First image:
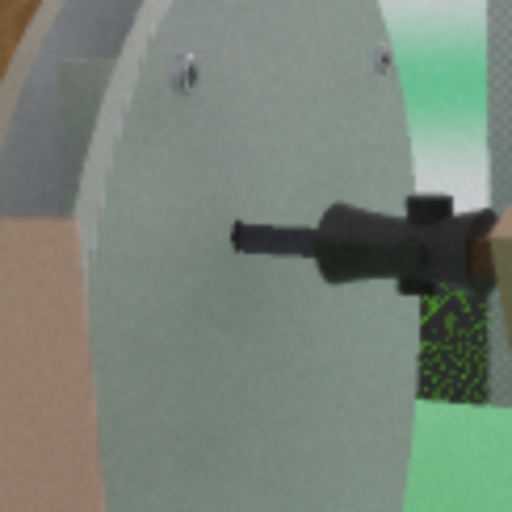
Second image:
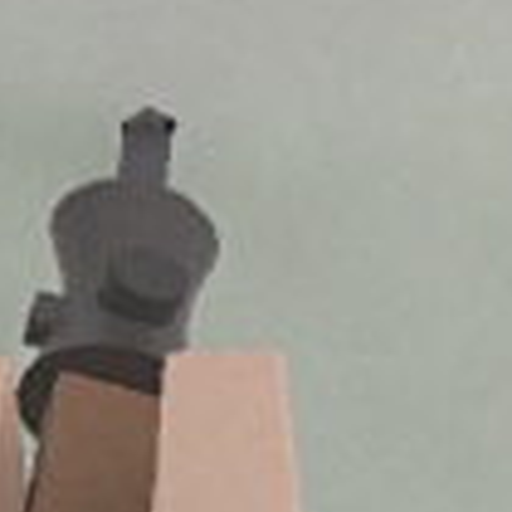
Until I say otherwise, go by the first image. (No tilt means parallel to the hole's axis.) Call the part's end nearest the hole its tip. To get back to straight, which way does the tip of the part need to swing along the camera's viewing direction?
Toward the camera
